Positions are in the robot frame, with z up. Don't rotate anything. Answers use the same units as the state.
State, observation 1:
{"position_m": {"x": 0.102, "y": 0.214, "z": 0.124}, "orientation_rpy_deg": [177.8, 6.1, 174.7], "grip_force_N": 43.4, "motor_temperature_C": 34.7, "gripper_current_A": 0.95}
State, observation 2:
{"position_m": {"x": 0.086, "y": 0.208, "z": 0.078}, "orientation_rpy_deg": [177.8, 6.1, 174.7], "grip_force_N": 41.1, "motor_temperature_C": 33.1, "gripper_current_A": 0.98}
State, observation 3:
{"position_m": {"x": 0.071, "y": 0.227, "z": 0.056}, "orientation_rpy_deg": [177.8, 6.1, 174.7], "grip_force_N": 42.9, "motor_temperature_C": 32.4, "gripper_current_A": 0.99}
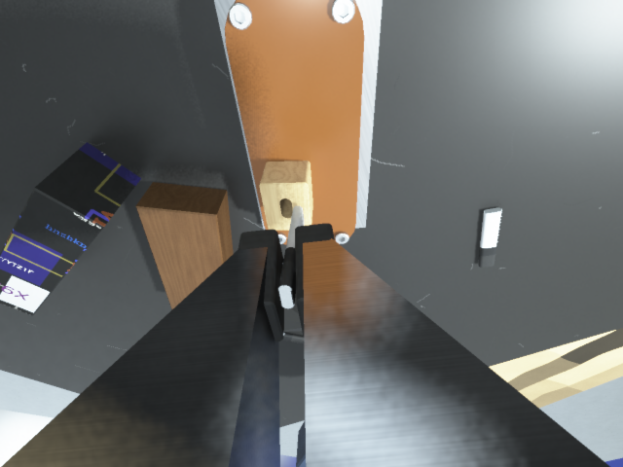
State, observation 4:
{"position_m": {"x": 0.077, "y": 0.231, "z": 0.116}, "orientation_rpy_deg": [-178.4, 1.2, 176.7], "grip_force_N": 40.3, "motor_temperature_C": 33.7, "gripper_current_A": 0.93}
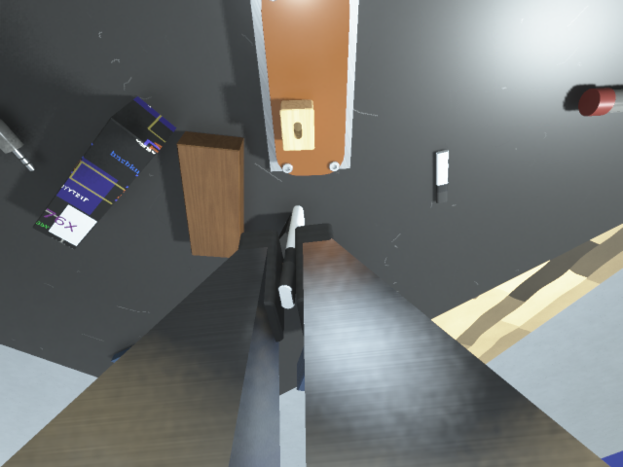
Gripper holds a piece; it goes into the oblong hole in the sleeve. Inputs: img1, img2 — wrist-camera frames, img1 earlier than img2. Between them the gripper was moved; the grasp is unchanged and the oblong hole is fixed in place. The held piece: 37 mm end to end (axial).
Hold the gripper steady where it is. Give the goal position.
{"x": 0.077, "y": 0.231, "z": 0.116}
